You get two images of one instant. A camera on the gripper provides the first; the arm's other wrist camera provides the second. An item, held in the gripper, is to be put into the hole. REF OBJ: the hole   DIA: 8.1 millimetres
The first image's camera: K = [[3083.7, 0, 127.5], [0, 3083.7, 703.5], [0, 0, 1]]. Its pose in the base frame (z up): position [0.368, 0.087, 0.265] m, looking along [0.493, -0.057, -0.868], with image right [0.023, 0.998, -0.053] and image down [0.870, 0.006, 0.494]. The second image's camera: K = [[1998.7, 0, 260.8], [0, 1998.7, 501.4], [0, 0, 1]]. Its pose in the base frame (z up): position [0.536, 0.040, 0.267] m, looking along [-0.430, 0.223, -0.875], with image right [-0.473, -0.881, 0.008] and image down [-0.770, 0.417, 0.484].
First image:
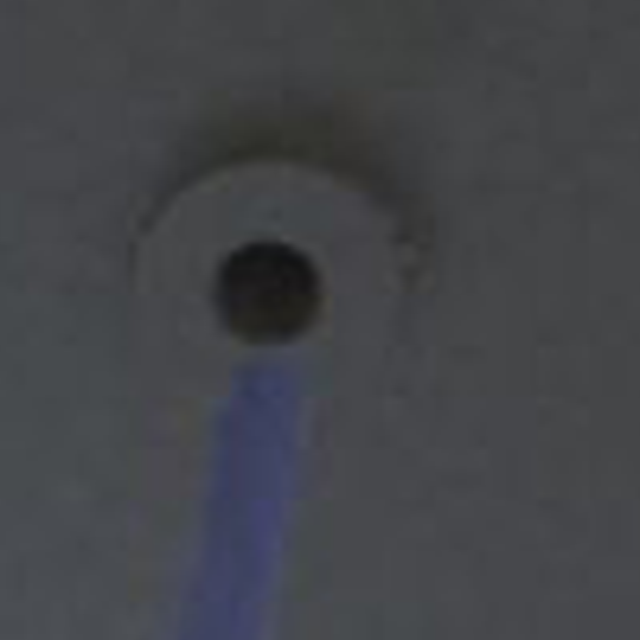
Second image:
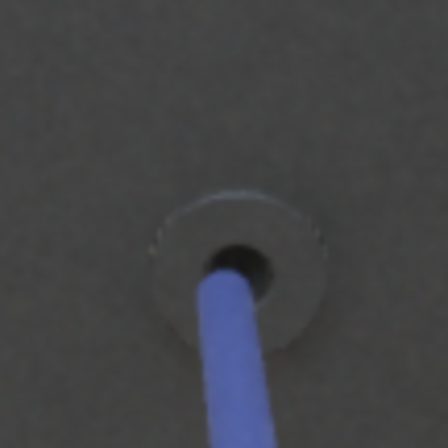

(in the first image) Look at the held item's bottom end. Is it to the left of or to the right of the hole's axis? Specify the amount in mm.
Right, 0.2 mm
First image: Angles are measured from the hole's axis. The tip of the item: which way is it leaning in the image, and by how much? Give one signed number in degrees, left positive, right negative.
-4°
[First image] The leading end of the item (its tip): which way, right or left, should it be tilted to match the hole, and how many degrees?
Left, 4°
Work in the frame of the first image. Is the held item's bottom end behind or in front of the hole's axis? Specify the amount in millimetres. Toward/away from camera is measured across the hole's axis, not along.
Behind, 3.2 mm
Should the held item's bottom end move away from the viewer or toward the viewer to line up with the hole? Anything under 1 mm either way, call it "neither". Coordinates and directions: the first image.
Toward
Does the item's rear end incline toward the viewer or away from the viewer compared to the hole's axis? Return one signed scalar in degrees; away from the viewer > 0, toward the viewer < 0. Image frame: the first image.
0
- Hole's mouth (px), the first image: (267, 292)
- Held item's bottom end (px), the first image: (267, 395)
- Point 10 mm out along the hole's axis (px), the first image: (265, 344)
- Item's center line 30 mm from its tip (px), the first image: (232, 583)
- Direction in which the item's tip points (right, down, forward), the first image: [0.11, -0.49, 0.86]
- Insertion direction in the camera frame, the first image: [0.05, -0.49, 0.87]
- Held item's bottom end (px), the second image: (224, 297)
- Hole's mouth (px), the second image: (238, 278)
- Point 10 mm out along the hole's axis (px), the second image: (238, 312)
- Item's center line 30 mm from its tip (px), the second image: (238, 409)
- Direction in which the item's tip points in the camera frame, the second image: [-0.06, -0.46, 0.89]
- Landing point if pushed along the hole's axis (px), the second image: (225, 256)
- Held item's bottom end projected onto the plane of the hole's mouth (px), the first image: (269, 331)
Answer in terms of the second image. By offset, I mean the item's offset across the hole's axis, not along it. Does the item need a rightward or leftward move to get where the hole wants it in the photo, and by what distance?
Rightward, 1.7 mm
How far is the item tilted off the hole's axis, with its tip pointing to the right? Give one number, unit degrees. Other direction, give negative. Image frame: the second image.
-3
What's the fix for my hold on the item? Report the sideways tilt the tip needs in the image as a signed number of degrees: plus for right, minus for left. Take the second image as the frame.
3°
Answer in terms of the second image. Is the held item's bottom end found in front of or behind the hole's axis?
In front
